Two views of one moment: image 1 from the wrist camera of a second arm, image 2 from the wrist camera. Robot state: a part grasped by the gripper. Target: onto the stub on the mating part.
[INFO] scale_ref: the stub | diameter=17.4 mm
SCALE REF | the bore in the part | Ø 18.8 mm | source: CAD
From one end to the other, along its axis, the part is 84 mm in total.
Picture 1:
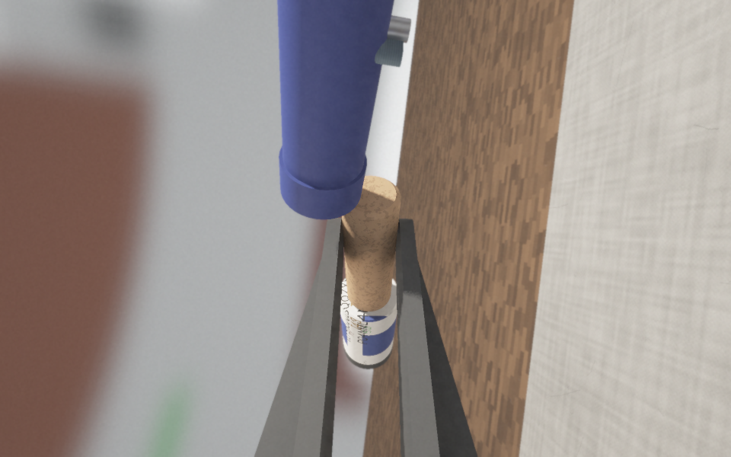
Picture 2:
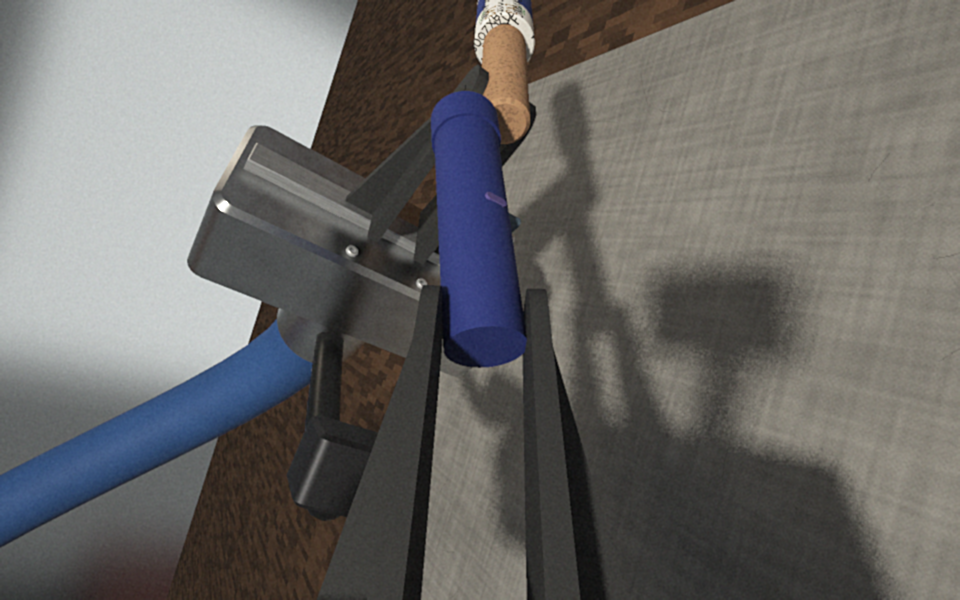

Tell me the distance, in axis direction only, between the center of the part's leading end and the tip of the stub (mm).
5.7 mm
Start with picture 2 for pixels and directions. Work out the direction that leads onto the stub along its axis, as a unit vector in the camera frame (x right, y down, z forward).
[0.03, -0.78, 0.63]
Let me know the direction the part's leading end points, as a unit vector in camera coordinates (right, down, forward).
[-0.07, -0.83, 0.55]
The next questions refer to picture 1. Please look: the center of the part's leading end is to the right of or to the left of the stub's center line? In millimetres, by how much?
Left, 13.6 mm
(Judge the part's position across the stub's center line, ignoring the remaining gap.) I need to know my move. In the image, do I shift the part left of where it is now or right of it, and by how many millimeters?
Right of it, 13.6 mm
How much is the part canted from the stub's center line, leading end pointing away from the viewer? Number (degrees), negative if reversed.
1.6
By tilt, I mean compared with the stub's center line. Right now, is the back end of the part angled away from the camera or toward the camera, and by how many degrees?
Toward the camera, 1.6 degrees
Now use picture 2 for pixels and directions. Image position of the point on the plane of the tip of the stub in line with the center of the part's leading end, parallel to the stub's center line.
(465, 111)
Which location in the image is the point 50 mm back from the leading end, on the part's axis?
(475, 237)
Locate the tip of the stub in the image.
(504, 123)
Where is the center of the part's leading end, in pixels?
(464, 120)
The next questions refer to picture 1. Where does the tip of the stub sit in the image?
(370, 193)
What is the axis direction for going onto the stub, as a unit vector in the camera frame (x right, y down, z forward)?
[0.00, 0.61, 0.79]
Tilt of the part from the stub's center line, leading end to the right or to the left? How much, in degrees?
Left, 8.0 degrees
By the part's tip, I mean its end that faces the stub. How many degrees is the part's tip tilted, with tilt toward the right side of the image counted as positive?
-8.0°
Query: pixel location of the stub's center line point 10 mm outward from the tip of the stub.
(371, 167)
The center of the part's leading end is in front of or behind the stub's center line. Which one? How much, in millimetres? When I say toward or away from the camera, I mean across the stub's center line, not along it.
In front, 2.8 mm
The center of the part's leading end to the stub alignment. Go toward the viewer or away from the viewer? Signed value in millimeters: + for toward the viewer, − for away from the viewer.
-2.8
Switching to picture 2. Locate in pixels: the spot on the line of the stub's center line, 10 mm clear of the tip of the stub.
(504, 140)
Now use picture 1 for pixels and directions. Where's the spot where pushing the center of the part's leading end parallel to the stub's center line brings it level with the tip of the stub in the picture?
(323, 203)
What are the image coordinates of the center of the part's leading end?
(321, 188)
